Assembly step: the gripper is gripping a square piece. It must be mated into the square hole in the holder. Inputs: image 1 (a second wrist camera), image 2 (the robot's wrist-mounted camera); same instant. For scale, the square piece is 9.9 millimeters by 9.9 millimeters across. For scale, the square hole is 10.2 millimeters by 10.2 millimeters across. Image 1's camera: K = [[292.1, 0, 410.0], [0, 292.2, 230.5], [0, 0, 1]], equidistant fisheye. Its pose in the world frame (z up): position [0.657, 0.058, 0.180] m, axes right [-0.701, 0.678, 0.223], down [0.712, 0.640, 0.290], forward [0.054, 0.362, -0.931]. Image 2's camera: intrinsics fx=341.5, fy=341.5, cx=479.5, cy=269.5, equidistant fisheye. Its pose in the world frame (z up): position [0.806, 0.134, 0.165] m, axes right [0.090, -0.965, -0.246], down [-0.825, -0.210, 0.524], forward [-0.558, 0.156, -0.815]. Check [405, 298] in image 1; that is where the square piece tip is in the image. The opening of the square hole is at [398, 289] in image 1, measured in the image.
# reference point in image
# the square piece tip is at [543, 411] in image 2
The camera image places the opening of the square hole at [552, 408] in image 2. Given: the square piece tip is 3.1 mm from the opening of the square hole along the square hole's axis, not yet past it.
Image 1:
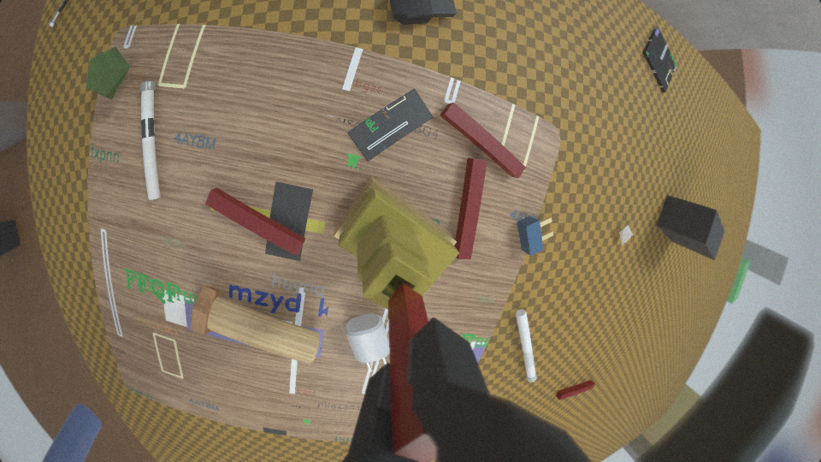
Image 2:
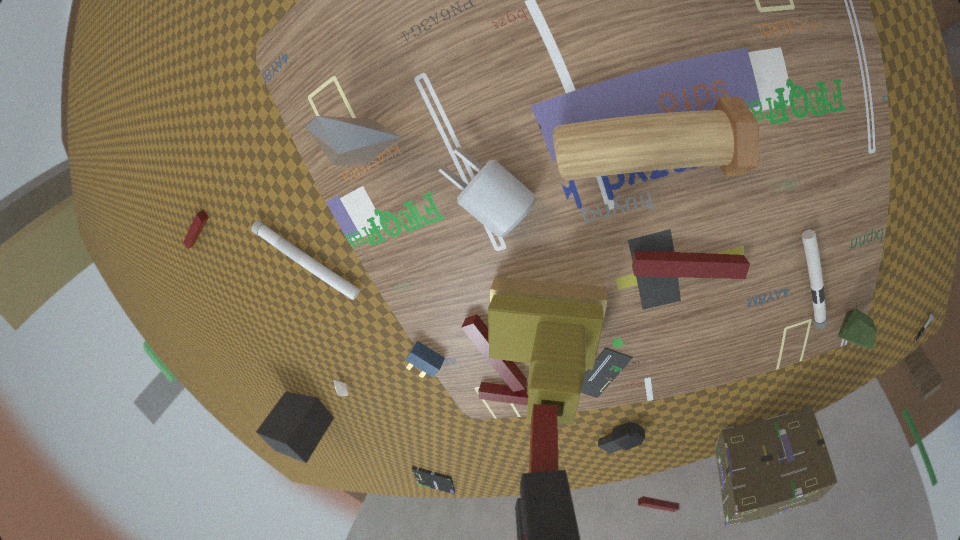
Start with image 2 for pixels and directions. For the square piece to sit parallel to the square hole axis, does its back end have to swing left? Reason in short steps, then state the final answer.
Leading end at [543, 411]
20 mm back along its center line: [543, 450]
If it were straight, that would be at [537, 450]
The difference has a component of 6.1 px right
At about 2.58 px/mm, that's 6.1 / 2.58 = 2.4 mm
Its back end leans asin(2.4 / 20) = 7° that way, so its leading end points left
So: yes

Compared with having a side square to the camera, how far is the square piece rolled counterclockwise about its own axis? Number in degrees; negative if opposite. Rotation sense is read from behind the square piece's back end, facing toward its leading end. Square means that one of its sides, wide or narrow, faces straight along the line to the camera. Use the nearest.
-7

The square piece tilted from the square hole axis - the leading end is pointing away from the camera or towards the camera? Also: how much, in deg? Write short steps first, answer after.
If it were straight, the square piece would be seen about 51° from end-on
It's seen about 51° from end-on
Its back end leans 51 - 51 = 0°
So: 0°
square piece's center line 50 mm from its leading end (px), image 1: [417, 391]
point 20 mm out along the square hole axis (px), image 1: [406, 319]
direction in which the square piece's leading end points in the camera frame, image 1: [-0.08, -0.29, 0.95]
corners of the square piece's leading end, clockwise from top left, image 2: [533, 404], [556, 405], [553, 419], [531, 418]
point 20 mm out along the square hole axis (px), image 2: [546, 445]
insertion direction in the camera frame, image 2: [0.25, -0.45, 0.86]
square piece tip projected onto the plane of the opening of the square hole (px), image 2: [544, 406]
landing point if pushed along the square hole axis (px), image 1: [404, 294]
